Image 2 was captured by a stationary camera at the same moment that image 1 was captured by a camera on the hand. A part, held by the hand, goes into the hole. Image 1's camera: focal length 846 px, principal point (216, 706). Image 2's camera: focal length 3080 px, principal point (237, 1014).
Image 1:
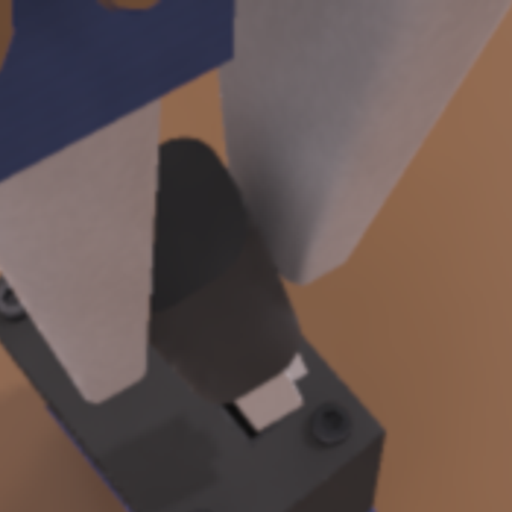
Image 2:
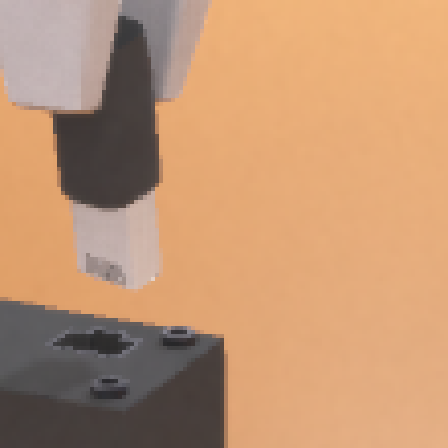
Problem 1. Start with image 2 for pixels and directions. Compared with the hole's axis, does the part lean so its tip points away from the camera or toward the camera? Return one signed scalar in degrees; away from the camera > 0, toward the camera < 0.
10

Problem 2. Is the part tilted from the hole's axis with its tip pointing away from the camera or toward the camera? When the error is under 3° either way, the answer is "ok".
Away

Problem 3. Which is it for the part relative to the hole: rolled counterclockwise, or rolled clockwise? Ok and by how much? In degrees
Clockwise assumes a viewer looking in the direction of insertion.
Clockwise, 13°

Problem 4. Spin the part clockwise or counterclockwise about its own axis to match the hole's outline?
Counterclockwise
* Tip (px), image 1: (261, 378)
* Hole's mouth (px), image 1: (244, 394)
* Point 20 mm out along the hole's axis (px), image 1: (228, 322)
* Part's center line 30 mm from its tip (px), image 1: (197, 277)
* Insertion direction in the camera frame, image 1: [0.13, 0.08, 0.99]
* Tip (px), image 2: (120, 273)
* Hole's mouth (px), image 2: (94, 344)
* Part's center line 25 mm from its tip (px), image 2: (105, 126)
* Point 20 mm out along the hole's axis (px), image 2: (89, 221)
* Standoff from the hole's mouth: 12.2 mm
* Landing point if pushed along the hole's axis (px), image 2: (122, 347)
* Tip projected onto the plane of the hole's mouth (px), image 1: (267, 418)

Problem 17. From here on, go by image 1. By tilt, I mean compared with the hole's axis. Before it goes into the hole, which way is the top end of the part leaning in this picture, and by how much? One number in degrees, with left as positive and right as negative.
9°

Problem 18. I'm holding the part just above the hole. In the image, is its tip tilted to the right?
Yes
